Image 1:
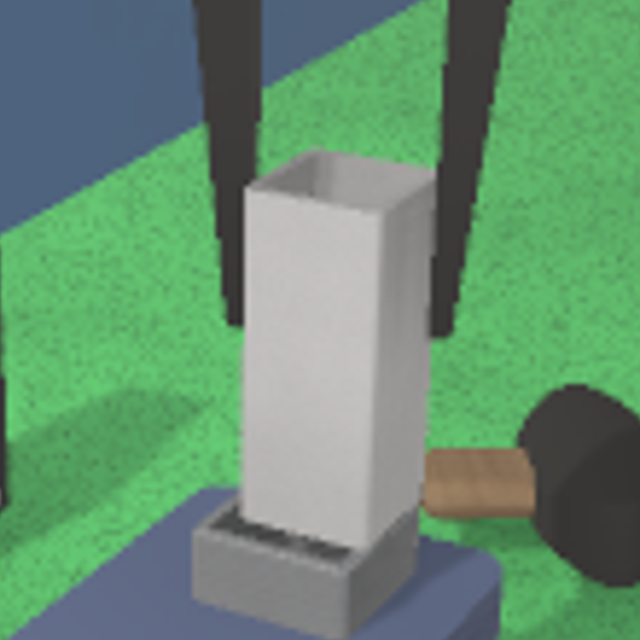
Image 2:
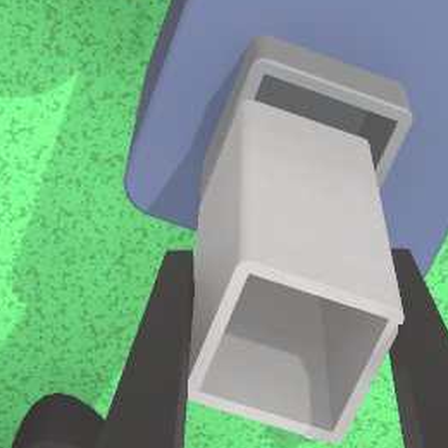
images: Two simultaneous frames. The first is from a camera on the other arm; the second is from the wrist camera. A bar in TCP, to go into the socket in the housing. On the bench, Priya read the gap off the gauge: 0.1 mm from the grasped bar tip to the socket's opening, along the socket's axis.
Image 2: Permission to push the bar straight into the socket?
No. Move the bar 0.0034 m right and 0.0027 m toward the camera. Then push it straight in.
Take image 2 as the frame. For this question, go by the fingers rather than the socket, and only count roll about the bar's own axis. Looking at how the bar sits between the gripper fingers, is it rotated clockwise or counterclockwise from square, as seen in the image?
Clockwise
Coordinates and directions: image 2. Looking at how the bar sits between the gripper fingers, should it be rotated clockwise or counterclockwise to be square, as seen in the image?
Counterclockwise
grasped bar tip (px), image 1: (332, 506)
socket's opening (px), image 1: (307, 514)
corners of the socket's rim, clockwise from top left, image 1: (208, 526), (277, 470), (405, 502), (340, 562)
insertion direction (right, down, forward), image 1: [0.00, 0.87, 0.49]
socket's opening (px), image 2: (304, 159)
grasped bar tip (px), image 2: (283, 178)
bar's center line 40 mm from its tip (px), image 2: (290, 319)
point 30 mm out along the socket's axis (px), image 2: (313, 257)
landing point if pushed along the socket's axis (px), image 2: (283, 177)
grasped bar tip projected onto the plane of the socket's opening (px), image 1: (332, 506)
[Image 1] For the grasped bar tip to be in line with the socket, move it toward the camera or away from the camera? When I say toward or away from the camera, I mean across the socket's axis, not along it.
toward
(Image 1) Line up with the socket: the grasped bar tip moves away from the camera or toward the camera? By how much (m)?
toward, 0.0026 m
